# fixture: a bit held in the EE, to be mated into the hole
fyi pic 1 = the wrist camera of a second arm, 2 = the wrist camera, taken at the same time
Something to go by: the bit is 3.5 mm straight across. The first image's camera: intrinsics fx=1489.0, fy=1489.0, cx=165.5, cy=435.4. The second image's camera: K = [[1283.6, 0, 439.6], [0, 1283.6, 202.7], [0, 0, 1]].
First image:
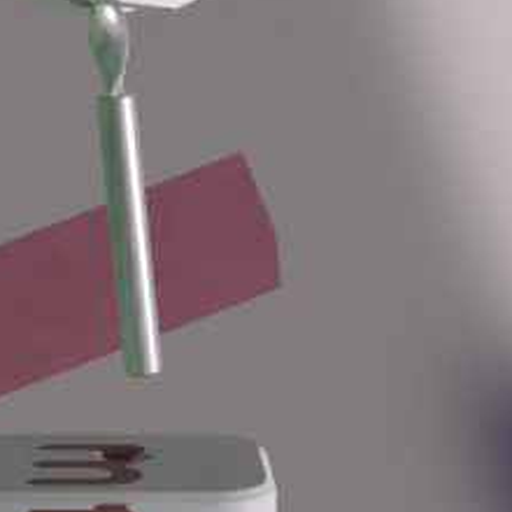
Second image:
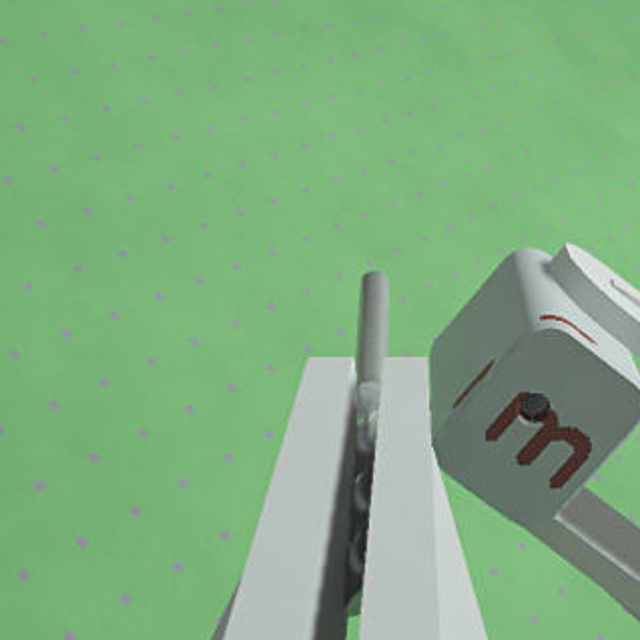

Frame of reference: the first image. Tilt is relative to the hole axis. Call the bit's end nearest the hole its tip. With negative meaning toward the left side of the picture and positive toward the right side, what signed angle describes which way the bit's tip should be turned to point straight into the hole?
-6°
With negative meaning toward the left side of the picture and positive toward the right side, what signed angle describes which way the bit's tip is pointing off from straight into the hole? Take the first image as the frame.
+6°
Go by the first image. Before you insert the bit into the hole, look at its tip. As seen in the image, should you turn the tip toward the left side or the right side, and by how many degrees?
The left side, 6 degrees
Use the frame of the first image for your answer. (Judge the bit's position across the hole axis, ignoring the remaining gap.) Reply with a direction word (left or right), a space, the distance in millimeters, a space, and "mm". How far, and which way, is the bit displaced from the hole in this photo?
right 1.5 mm
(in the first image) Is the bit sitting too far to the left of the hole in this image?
No
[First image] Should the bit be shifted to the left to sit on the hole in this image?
Yes
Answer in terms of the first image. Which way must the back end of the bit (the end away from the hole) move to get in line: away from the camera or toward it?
Away from the camera
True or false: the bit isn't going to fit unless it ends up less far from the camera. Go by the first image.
True
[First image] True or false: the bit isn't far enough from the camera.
False
